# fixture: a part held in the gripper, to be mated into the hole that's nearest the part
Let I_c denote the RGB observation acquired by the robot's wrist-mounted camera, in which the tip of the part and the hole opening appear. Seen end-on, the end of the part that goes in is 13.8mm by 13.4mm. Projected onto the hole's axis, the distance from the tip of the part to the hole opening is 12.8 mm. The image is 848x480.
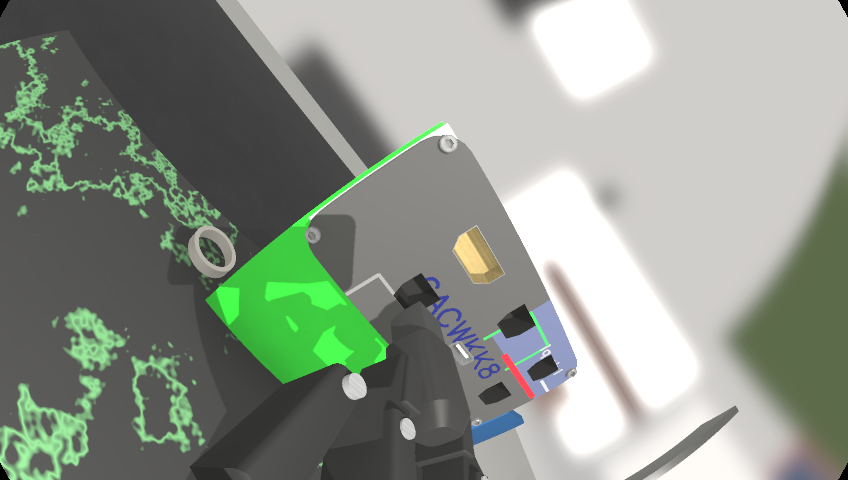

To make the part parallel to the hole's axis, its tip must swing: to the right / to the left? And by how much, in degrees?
7 degrees right
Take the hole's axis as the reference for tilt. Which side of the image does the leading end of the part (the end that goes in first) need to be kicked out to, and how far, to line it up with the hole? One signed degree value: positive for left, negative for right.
-7°
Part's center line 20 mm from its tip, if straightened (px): (413,356)
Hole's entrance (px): (415,295)
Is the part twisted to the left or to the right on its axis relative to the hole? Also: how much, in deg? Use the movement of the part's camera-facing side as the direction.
0 degrees
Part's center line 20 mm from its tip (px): (422,365)
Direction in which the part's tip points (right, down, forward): [-0.16, -0.51, 0.84]
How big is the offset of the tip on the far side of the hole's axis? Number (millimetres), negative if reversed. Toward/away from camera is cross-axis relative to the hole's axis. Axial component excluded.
2.9
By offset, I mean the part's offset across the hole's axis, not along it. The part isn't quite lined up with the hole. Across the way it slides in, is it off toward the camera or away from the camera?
away
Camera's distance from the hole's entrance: 11.7 cm
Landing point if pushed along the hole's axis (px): (413,302)
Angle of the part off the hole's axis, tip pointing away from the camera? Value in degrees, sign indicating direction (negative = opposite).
-12
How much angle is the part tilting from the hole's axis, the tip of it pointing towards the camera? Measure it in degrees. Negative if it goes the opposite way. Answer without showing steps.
12
